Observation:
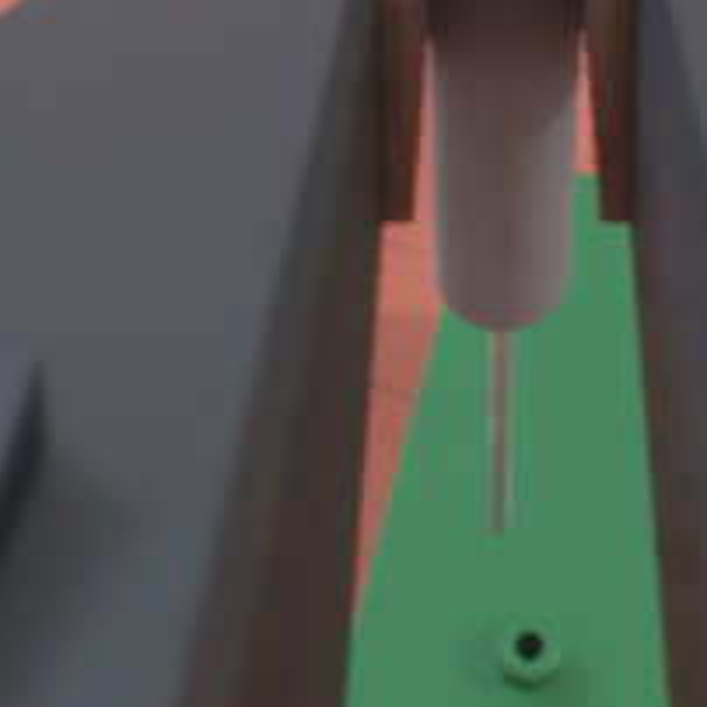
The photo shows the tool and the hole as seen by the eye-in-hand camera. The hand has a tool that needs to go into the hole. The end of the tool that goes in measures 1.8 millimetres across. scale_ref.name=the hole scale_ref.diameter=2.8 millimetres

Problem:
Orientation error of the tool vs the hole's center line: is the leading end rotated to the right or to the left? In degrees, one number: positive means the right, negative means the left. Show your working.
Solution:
Leading end at (499, 537)
50 mm back along its center line: (503, 193)
If it were straight, that would be at (498, 190)
The difference has a component of 4.8 px to the right
At about 13.59 px/mm, that's 4.8 / 13.59 = 0.4 mm
Its tail end leans asin(0.4 / 50) = 0° that way
Final answer: 0
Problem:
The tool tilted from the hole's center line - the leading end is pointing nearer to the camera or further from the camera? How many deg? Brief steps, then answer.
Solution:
If it were straight, the tool would be seen about 28° from end-on
It's seen about 28° from end-on
Its tail end leans 28 - 28 = 0°
Final answer: 0°
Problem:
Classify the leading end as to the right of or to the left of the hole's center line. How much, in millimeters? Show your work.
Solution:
Leading end at (499, 537), hole at (529, 645)
Gap along the axis ≈ 10.9 mm
Pushed straight in, it lands at (499, 597)
Its miss has a component of 29.8 px to the left
Scale that way ≈ 10.8 px/mm
Offset = 29.8 / 10.8 = 2.8 mm
Final answer: Left, 2.8 mm
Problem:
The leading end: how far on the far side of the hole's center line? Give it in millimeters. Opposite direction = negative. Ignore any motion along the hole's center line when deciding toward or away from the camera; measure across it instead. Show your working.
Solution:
Leading end at (499, 537), hole at (529, 645)
Gap along the axis ≈ 10.9 mm
Pushed straight in, it lands at (499, 597)
Its miss has a component of 48.0 px further from the camera
Scale that way ≈ 10.8 px/mm
Offset = 48.0 / 10.8 = 4.4 mm
Final answer: 4.4
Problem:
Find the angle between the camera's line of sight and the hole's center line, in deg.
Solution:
25°
